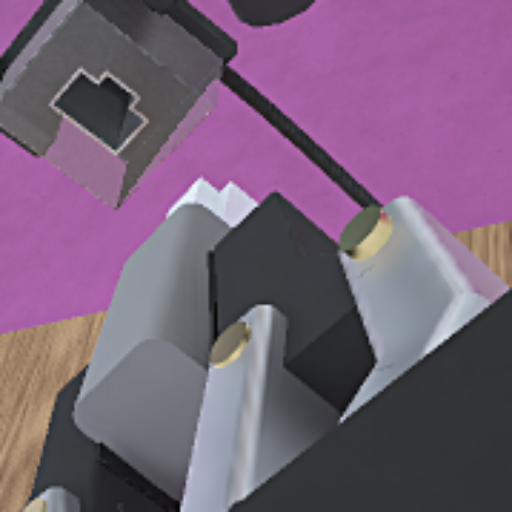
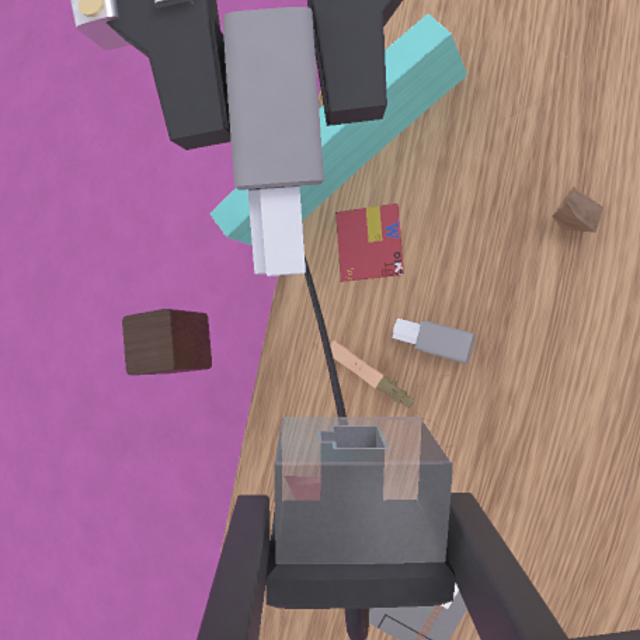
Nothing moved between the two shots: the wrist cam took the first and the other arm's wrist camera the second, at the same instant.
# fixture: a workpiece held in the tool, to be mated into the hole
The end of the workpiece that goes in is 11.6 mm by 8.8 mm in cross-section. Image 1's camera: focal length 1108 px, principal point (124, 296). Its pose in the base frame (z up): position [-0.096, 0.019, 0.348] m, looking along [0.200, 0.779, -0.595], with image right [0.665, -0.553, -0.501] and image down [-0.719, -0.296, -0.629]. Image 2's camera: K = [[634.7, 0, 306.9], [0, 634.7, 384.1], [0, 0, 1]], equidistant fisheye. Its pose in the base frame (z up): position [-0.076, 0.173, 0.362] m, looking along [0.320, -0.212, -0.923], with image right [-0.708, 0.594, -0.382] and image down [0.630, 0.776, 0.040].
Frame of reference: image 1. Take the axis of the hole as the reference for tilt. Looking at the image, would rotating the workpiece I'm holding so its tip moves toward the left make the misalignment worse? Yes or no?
No
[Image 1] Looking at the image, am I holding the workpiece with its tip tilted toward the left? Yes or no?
No
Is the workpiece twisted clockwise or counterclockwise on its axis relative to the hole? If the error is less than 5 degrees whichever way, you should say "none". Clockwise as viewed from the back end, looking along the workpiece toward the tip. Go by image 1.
none
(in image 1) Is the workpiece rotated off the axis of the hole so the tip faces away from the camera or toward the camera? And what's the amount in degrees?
Away, 6 degrees
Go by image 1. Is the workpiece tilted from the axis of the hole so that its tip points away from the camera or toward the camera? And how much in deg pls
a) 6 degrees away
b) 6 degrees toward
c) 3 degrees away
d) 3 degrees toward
a
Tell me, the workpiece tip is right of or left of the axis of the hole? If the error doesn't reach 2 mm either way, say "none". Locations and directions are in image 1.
Right
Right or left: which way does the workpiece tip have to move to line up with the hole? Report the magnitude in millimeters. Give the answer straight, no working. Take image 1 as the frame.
Left, 19.8 mm
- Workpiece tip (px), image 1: (218, 219)
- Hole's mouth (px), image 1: (98, 112)
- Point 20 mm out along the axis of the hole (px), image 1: (77, 182)
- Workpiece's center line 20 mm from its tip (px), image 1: (201, 296)
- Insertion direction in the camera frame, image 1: [0.13, -0.61, 0.78]
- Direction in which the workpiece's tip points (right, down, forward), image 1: [0.17, -0.51, 0.84]
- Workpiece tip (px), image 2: (286, 270)
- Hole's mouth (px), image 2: (357, 436)
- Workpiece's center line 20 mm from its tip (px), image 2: (278, 158)
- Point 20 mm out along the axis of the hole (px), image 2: (359, 311)
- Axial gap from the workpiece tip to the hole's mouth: 25.8 mm
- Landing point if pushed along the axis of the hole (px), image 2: (287, 412)
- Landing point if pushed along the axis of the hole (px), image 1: (228, 124)
